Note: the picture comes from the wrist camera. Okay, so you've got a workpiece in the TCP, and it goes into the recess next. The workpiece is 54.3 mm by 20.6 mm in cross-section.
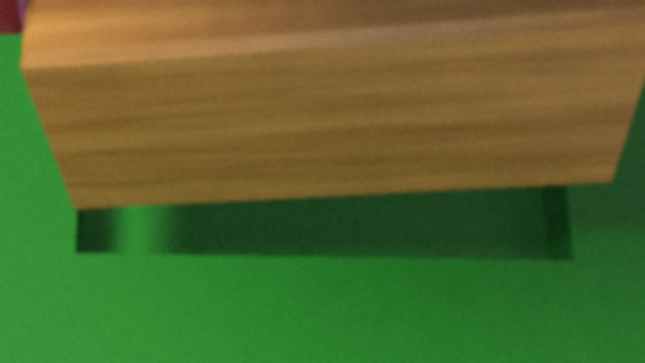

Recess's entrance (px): (321, 174)
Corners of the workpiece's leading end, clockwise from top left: (96, 62), (585, 28), (598, 179), (85, 205)
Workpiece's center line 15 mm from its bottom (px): (330, 15)
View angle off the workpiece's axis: 38°
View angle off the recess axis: 36°
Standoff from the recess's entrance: 10 mm
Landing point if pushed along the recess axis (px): (321, 175)
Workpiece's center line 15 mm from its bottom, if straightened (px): (355, 15)
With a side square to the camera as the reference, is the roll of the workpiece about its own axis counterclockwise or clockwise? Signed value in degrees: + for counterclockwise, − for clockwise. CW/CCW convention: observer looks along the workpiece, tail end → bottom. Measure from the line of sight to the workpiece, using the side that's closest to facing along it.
-1
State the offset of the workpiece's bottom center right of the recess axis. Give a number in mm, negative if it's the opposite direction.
0
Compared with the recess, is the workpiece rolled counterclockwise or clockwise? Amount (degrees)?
Clockwise, 2°
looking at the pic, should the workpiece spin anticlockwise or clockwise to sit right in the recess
anticlockwise
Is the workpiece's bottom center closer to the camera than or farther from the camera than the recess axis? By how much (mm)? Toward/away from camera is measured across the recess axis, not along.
0 mm
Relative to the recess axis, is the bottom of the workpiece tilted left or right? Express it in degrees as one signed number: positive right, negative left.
9
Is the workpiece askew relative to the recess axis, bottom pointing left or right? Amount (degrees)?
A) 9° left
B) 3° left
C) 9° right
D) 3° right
C
